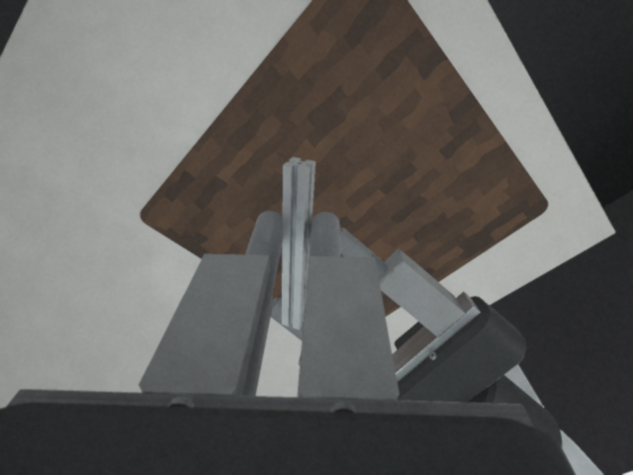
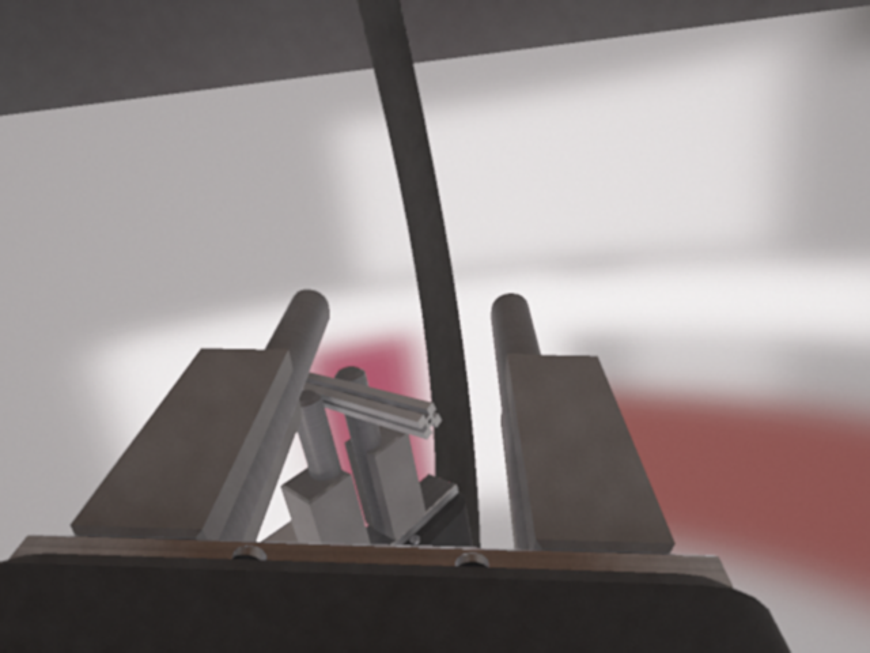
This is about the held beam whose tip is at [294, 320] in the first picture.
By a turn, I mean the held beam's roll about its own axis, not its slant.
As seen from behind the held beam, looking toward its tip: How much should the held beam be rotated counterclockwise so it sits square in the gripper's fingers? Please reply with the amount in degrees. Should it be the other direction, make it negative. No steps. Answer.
18
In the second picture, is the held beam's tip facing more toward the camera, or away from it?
toward
